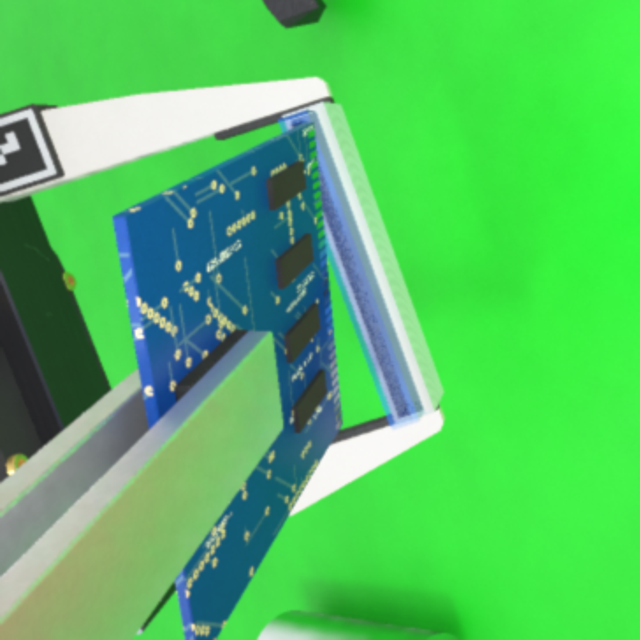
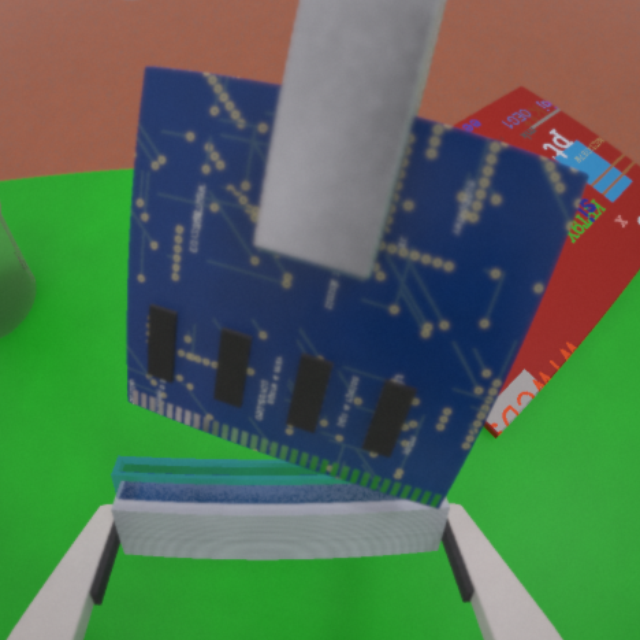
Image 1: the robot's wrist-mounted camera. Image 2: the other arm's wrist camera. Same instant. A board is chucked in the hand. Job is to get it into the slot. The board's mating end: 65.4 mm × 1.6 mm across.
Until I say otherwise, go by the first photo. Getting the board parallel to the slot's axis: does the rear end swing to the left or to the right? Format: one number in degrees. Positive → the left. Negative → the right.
-3

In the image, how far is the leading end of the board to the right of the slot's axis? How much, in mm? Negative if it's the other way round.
-3.4

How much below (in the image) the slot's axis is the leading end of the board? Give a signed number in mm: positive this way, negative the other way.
0.4

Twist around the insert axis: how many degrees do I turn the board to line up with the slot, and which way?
18°, counterclockwise

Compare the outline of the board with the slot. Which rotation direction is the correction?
Counterclockwise

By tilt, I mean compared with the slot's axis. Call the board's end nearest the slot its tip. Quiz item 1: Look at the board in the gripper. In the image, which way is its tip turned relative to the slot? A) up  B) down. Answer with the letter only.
A

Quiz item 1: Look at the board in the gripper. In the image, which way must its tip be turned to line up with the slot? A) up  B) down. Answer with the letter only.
B

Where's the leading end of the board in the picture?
[325, 280]

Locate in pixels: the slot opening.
[350, 273]

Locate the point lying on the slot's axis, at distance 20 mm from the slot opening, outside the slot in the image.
[322, 292]

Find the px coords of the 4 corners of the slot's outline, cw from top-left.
[289, 126], [301, 121], [408, 415], [396, 419]

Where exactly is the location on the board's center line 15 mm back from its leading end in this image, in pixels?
[299, 309]

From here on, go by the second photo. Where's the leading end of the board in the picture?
[276, 455]

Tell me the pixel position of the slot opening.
[280, 469]

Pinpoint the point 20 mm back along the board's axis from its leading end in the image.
[295, 372]

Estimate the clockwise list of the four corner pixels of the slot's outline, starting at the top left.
[125, 461], [434, 460], [438, 467], [122, 469]

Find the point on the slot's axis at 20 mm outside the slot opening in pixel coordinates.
[280, 385]

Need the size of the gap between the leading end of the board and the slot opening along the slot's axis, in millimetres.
6.2

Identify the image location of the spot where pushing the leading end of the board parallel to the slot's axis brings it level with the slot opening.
[277, 479]

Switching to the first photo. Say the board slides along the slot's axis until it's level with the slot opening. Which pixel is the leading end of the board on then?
[334, 275]

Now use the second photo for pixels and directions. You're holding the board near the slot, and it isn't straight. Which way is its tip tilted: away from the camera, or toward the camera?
away

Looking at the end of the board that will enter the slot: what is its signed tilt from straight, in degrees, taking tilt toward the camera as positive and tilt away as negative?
-6°
